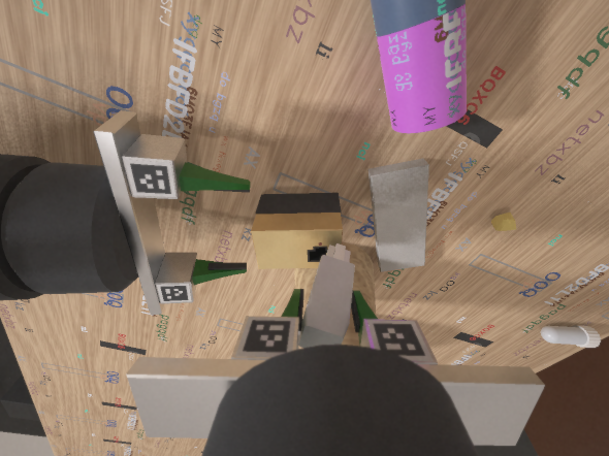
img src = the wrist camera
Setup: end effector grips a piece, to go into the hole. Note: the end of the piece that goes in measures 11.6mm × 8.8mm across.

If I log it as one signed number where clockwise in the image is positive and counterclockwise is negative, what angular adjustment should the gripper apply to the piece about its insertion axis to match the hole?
-14°
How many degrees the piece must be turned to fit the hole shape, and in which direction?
14° counterclockwise
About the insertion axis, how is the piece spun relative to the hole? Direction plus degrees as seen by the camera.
CW 14°
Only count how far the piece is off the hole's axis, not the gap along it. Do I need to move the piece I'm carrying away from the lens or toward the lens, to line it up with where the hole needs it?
I need to move it away from the lens.
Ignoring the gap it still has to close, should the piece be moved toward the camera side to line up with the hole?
No
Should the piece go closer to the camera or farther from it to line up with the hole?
Farther
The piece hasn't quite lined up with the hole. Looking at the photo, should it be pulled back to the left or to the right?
It should be pulled back to the left.
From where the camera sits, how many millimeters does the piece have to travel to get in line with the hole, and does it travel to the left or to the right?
9.9 mm, to the left
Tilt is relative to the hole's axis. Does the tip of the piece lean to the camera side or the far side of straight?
It leans to the far side, by 8°.
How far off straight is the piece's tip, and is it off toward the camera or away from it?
8°, away from the camera
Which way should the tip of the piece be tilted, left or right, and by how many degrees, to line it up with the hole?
Left, 11 degrees
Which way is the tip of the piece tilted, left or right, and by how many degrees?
Right, 11 degrees
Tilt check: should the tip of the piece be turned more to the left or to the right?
left
